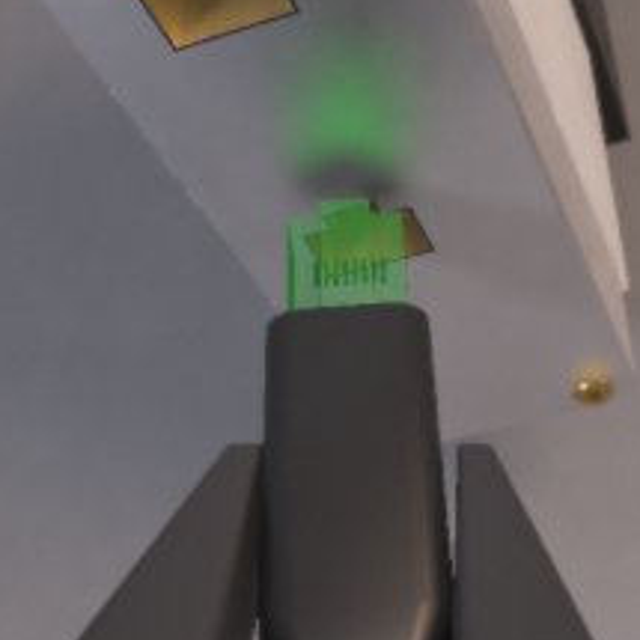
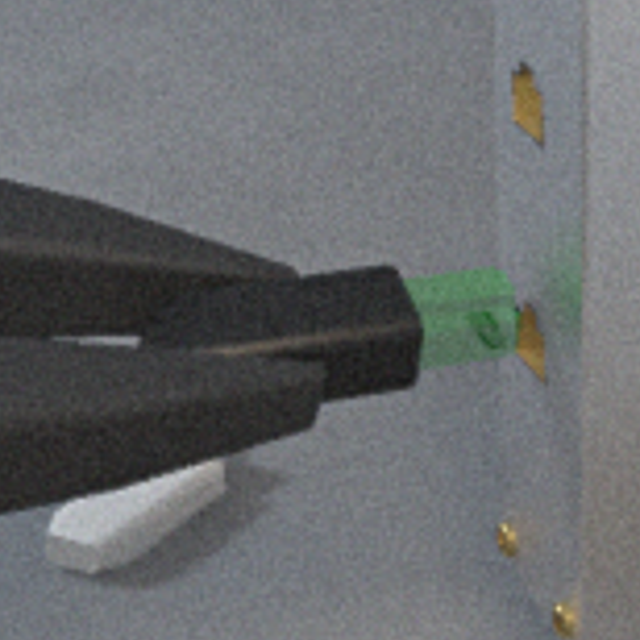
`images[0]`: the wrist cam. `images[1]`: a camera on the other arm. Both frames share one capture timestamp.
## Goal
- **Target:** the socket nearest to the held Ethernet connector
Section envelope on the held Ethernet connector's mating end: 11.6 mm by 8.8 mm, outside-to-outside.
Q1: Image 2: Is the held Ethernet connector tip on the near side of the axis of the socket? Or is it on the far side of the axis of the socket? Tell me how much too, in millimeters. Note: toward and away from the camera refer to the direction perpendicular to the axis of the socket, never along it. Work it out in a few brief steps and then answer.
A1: Image 2: tip at [505, 310], socket at [530, 344]
Image 1: tip at [347, 235], socket at [369, 243]
Let g be the gap along the axis, d the offset away from image 2's camera, and s the offset downward in image 2
s ≈ -5.3 mm
In image 2 it looks 2.7 mm out along the axis: 0.95 g + 0.3 d = 2.7
In image 1 it looks -2.3 mm across the axis (right is positive): -0.68 d + 0.74 s = -2.3
Solving: g = 3.6 mm, d = -2.4 mm
Answer: near side, 2.4 mm
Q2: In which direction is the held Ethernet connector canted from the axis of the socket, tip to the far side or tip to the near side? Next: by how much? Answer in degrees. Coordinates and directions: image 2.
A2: far side, 3°
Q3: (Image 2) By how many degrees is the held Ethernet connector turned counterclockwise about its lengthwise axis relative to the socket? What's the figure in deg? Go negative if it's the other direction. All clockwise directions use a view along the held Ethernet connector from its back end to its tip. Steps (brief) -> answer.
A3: Across its tip, its midline runs from [501, 334] to [509, 286]
Matched to the socket, that would run from [505, 339] to [505, 281]
So it's rolled about 19° clockwise
Answer: -19
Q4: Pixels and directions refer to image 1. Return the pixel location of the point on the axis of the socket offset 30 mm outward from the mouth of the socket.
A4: [367, 482]
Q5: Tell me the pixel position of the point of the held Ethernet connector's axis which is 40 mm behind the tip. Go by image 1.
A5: [358, 583]
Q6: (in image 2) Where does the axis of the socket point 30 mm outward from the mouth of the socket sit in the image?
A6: [325, 374]
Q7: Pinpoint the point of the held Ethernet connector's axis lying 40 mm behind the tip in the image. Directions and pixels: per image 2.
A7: [229, 351]
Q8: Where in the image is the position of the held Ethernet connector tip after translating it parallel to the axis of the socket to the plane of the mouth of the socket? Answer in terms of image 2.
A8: [529, 307]
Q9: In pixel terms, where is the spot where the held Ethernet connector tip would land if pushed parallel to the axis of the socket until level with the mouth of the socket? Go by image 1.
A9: [348, 210]
